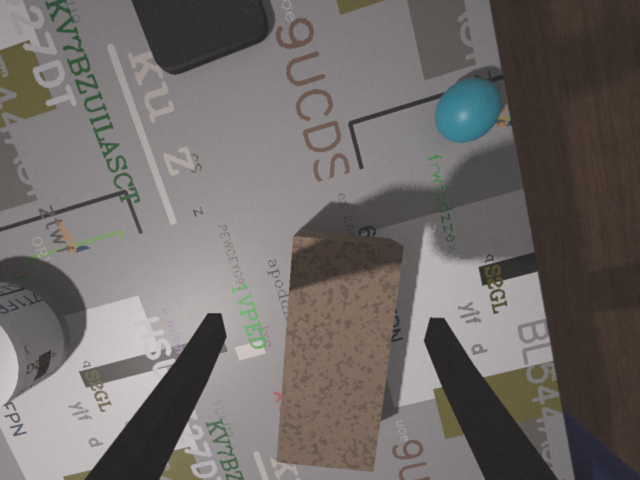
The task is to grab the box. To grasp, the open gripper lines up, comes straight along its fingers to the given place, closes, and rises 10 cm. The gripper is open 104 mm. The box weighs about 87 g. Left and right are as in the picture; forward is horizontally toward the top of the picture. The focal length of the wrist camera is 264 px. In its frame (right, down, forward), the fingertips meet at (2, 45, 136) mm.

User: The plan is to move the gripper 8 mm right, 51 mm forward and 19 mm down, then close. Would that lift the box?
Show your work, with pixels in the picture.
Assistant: Open fingertips: (247, 223) and (434, 225)
Their height above the table: 41 mm
Way in: clear.
Between the pads: nothing. They close 12 mm to the side of it.
Answer: No

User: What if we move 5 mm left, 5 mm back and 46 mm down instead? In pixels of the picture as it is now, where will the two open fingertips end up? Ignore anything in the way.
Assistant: (243, 302) and (394, 304)

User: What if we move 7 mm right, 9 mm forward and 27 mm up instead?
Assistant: (215, 335) and (471, 340)

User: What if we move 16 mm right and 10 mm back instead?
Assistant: (255, 344) and (456, 349)

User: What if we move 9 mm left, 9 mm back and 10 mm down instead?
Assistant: (215, 332) and (401, 336)

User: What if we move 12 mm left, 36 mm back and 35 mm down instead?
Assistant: (229, 351) and (385, 355)

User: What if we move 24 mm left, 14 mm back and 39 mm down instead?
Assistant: (212, 318) and (367, 321)

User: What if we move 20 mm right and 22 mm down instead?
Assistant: (271, 309) and (446, 312)

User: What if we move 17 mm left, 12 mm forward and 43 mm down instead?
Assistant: (222, 279) and (377, 282)
